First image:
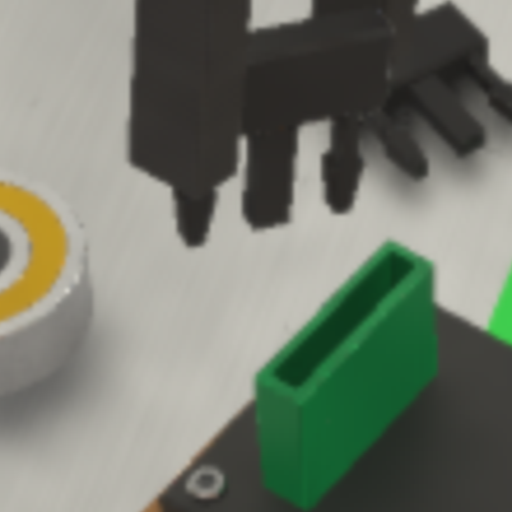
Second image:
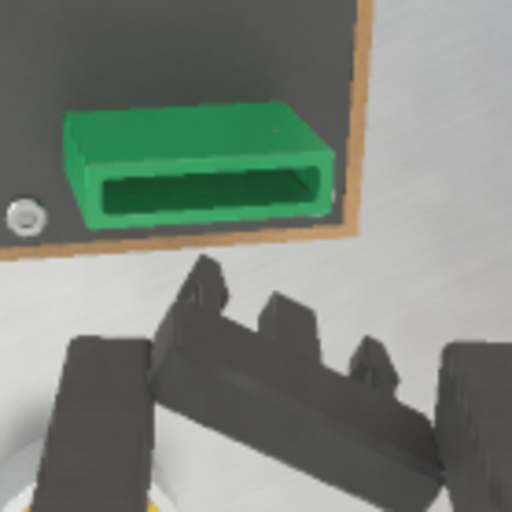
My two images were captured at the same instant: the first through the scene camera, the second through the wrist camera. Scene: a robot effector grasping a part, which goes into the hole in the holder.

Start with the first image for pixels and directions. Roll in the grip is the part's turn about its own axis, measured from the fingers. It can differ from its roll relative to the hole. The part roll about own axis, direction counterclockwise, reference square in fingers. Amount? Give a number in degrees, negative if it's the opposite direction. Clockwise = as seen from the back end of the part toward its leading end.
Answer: -27

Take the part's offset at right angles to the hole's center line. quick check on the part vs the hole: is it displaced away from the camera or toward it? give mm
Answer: away from the camera, 2.4 mm

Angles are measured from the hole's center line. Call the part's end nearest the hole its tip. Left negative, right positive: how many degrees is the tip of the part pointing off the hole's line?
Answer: -8°

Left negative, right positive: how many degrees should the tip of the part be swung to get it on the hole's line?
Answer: 8°

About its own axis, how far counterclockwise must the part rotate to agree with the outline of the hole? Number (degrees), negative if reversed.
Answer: +27

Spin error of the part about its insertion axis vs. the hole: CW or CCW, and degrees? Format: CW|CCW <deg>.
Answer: CW 27

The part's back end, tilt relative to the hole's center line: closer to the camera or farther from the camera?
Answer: Farther

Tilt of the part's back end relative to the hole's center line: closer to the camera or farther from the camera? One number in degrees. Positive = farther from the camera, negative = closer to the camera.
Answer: +10
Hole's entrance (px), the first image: (344, 318)
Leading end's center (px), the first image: (265, 221)
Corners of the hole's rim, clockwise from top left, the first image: (391, 249), (418, 264), (296, 390), (269, 374)
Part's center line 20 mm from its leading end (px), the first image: (275, 111)
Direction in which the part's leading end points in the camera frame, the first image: [-0.11, 0.77, 0.62]
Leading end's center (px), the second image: (285, 312)
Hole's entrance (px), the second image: (211, 190)
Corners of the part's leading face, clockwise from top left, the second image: (200, 252), (385, 343), (367, 371), (184, 281)
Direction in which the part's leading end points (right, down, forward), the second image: [0.05, -0.48, 0.88]
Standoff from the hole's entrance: 20.7 mm
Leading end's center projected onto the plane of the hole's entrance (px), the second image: (247, 255)
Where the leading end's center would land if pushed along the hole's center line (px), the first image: (273, 312)
